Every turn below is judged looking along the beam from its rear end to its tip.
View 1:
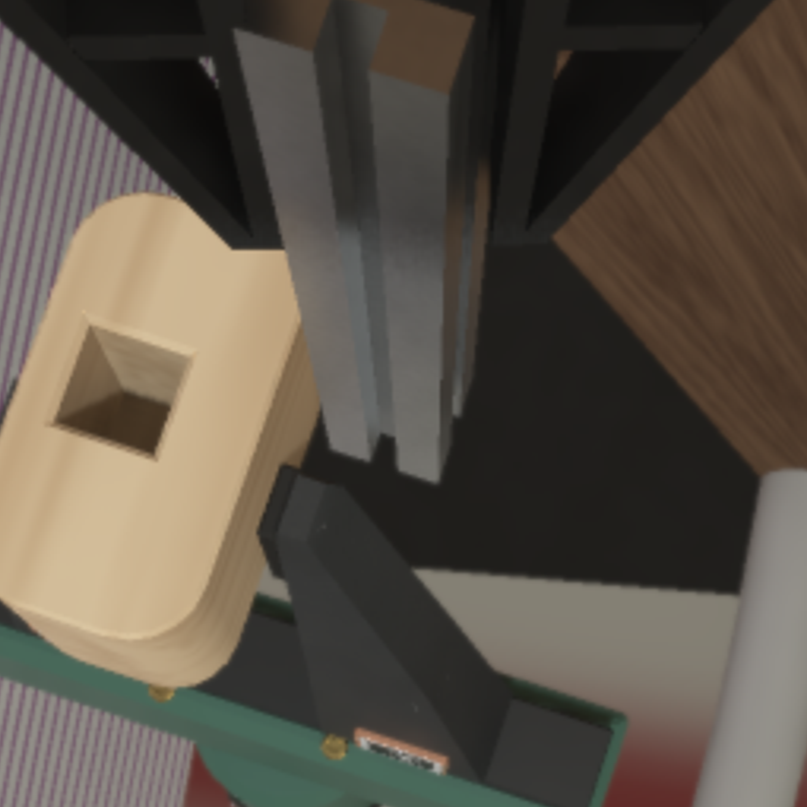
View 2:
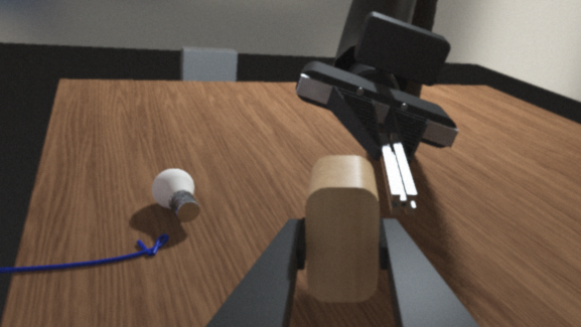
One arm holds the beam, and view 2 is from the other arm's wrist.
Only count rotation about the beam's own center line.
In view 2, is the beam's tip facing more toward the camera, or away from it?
toward
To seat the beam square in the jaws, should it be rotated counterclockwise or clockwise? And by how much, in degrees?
19° counterclockwise
